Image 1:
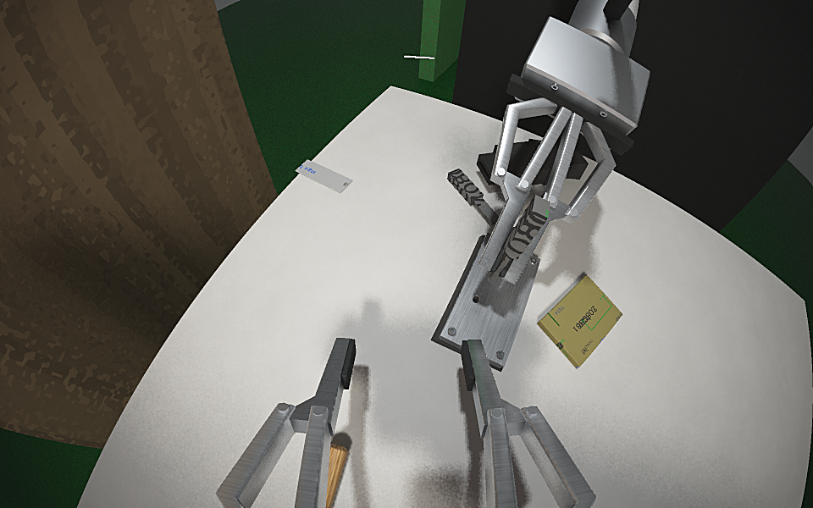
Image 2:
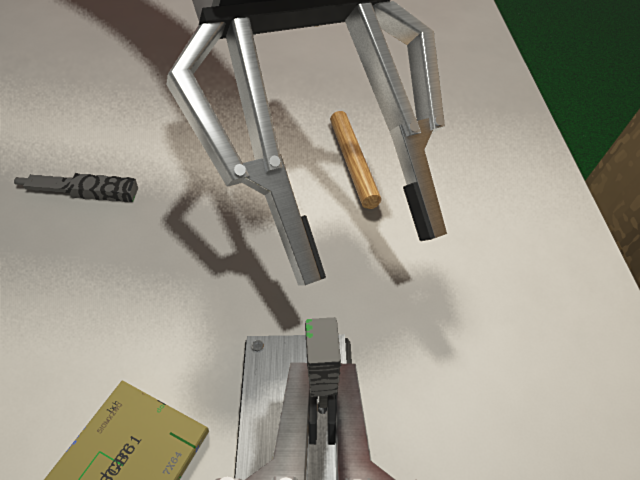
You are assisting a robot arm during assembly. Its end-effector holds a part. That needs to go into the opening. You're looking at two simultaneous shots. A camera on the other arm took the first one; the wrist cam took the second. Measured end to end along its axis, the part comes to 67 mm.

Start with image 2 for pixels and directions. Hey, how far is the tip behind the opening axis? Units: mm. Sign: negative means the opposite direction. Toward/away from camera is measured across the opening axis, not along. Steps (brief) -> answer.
Image 2: tip at (322, 398), opening at (322, 407)
Image 1: tip at (490, 279), opening at (476, 299)
Let g be the gap along the axis, d the offset away from image 2's camera, and s the offset to the right in image 2
s ≈ 0.1 mm
In image 2 it looks 3.2 mm out along the axis: 0.31 g + 0.95 d = 3.2
In image 1 it looks 14.8 mm out along the axis: 0.47 g - 0.86 d - 0.19 s = 14.8
Solving: g = 23.6 mm, d = -4.3 mm
Final answer: -4.3
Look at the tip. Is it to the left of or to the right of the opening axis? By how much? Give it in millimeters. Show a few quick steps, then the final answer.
Tip at (322, 398), opening at (322, 407)
Gap along the axis ≈ 23.6 mm
Pushed straight in, it lands at (322, 417)
Its miss has a component of 0.2 px to the right
Scale that way ≈ 2.37 px/mm
Offset = 0.2 / 2.37 = 0.1 mm
Final answer: 0.1 mm right
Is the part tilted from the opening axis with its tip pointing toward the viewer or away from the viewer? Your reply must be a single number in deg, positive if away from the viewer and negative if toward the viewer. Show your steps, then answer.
If it were straight, the part would be seen about 19° from end-on
It's seen about 12° from end-on
Its back end leans 19 - 12 = 7° toward the viewer, so its tip points away from the viewer
Final answer: 7
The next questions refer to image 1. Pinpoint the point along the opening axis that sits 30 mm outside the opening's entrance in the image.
(491, 280)
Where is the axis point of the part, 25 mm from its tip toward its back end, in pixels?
(506, 256)
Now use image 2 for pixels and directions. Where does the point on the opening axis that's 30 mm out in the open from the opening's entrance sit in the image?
(322, 380)
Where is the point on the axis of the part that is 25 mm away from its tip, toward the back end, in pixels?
(322, 381)
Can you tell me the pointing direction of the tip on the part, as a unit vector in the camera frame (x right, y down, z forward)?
[0.01, 0.52, 0.86]
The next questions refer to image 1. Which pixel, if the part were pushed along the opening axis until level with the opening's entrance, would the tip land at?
(478, 293)
